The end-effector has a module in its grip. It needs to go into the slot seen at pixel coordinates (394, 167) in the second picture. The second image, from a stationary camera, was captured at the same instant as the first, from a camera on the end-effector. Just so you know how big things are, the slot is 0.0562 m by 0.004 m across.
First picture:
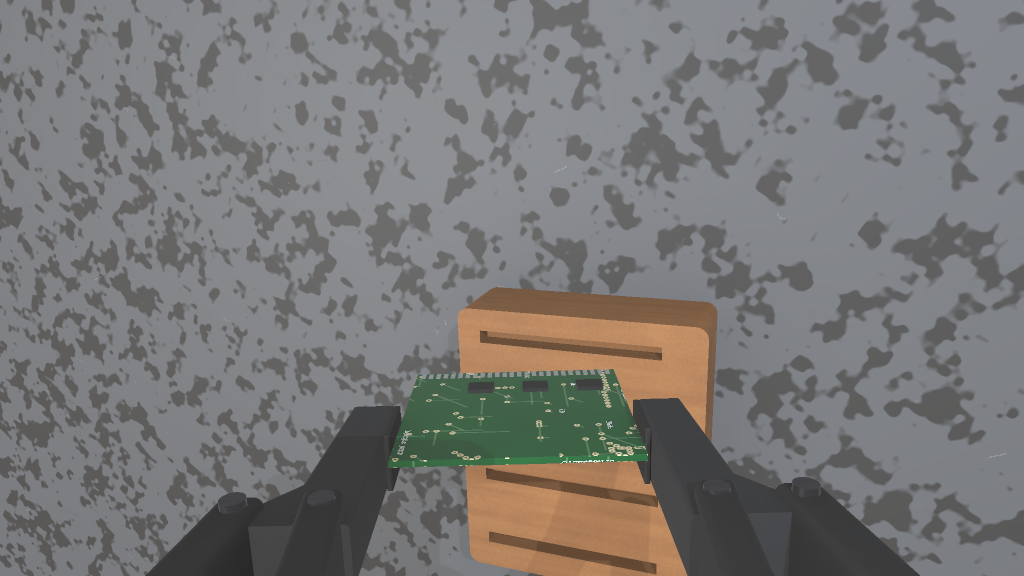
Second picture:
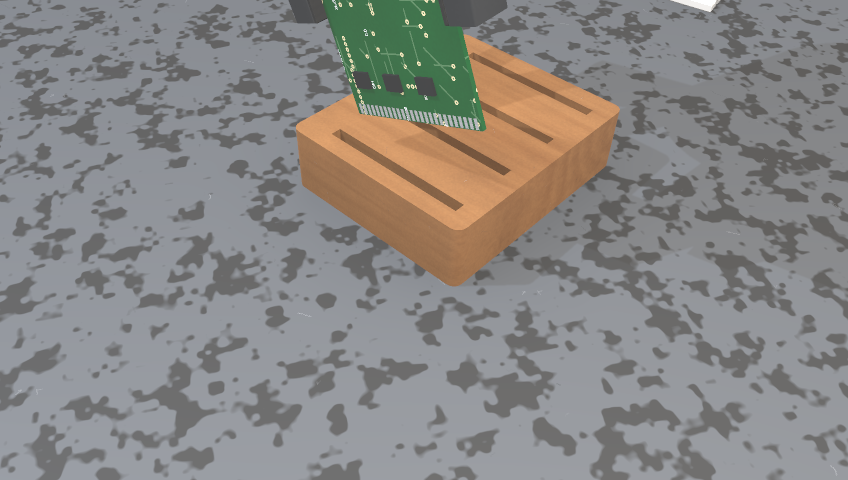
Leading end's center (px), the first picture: (515, 374)
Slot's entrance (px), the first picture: (566, 344)
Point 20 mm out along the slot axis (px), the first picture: (546, 369)
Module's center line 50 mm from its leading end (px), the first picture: (518, 457)
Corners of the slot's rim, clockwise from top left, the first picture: (479, 330), (662, 347), (661, 360), (480, 342)
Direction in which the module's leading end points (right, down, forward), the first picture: [0.00, -0.23, 0.97]
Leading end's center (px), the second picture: (418, 121)
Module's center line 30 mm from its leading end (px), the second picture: (390, 25)
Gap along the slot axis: 21.8 mm
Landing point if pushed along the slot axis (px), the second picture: (416, 176)
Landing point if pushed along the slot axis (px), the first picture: (540, 347)

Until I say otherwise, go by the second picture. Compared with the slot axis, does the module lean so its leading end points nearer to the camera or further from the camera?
Nearer

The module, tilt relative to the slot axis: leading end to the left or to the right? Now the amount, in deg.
Right, 16 degrees

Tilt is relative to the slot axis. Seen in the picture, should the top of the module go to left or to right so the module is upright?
right

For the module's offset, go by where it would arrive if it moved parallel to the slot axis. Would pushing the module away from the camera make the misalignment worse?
No

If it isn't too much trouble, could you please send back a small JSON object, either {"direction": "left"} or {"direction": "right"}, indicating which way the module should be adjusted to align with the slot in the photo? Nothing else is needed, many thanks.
{"direction": "left"}

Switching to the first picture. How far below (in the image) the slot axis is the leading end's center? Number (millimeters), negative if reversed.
2.0
